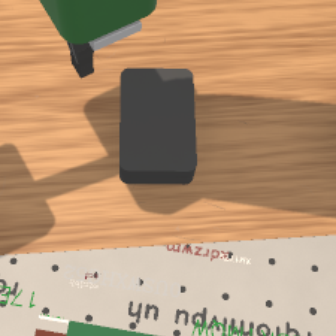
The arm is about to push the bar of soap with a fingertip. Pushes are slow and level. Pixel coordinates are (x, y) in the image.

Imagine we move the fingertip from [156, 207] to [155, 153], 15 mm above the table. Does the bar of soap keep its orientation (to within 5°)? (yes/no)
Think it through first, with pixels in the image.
In the image, it goes mostly up.
The center of mass is at [156, 125].
The push's line passes through the center of mass.
Pushing up, through the center of mass, slides it with almost no turn.
Answer: yes
